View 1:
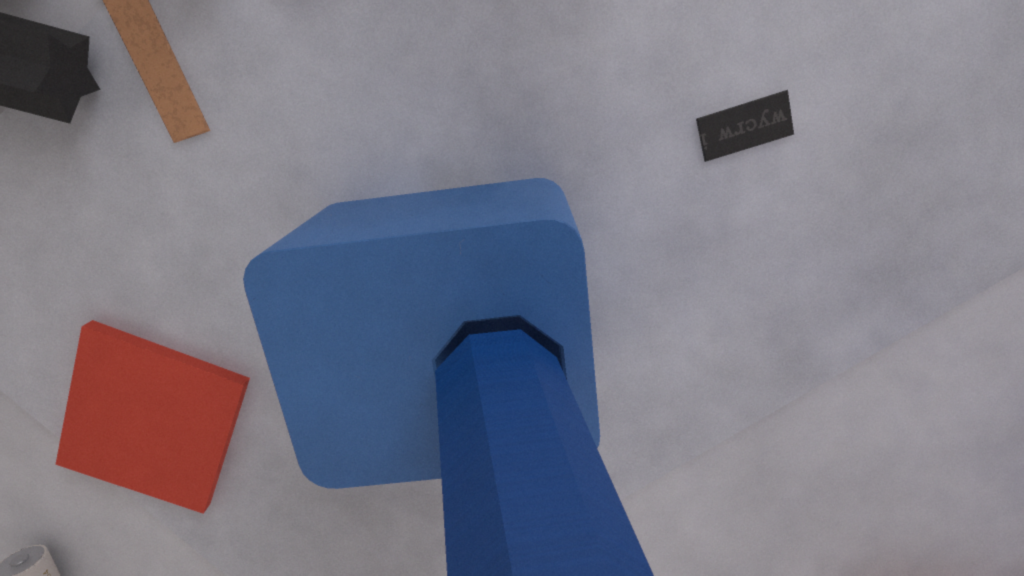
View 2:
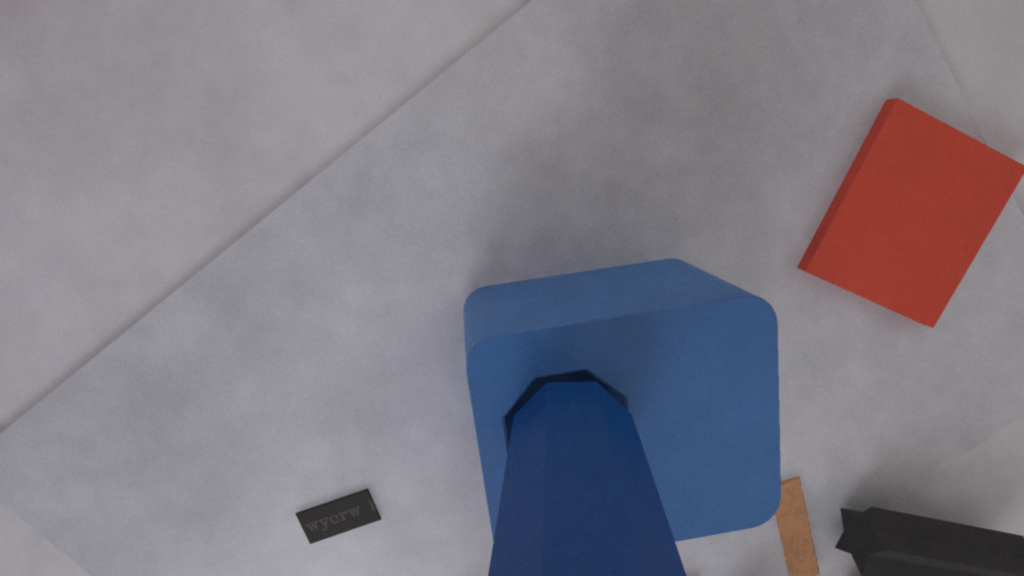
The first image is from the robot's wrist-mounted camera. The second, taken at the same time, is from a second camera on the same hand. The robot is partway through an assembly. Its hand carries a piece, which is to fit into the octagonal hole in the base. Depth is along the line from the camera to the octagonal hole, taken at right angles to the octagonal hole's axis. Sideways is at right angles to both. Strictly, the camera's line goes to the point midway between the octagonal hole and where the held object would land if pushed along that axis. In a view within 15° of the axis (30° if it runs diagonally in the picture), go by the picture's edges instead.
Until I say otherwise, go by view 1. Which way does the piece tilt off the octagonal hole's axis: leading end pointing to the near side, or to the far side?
Near side
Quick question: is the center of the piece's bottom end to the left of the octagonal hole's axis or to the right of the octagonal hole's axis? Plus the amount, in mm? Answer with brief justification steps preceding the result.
Leading end at (497, 383), octagonal hole at (500, 377)
Gap along the axis ≈ 3.2 mm
Pushed straight in, it lands at (497, 377)
Its miss has a component of 3.1 px left
Scale that way ≈ 3.27 px/mm
Offset = 3.1 / 3.27 = 0.9 mm
Answer: 0.9 mm left
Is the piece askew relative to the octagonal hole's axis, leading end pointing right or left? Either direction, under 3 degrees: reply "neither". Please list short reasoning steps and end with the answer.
Leading end at (497, 383)
50 mm back along its center line: (526, 505)
If it were straight, that would be at (489, 498)
The difference has a component of 37.4 px right
At about 4.54 px/mm, that's 37.4 / 4.54 = 8.2 mm
Its rear end leans asin(8.2 / 50) = 9° that way, so its leading end points left
Answer: Left
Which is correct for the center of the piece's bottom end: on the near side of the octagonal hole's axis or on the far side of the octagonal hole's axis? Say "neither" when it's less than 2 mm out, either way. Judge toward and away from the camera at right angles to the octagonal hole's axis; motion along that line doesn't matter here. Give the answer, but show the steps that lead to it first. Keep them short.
View 1: leading end at (497, 383), octagonal hole at (500, 377)
View 2: leading end at (572, 435), octagonal hole at (567, 431)
Let g be the gap along the axis, d the offset away from view 1's camera, and s the offset to the right in view 1
s ≈ -0.9 mm
In view 1 it looks 1.7 mm out along the axis: 0.49 g + 0.87 d = 1.7
In view 2 it looks 1.8 mm out along the axis: 0.49 g - 0.79 d - 0.36 s = 1.8
Solving: g = 3.2 mm, d = 0.1 mm
Answer: neither
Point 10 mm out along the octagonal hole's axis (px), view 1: (499, 394)
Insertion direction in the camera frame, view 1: [0.01, -0.35, 0.94]
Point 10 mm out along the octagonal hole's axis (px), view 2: (574, 446)
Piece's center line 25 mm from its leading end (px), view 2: (576, 476)
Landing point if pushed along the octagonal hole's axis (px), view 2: (570, 430)
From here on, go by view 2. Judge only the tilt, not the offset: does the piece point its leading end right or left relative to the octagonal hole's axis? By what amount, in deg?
8 degrees right
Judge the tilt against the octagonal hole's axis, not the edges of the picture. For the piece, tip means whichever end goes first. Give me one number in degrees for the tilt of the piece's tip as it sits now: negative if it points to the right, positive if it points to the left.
-8°
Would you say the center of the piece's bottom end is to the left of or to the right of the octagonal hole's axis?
Right
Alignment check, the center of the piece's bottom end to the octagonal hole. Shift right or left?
Left
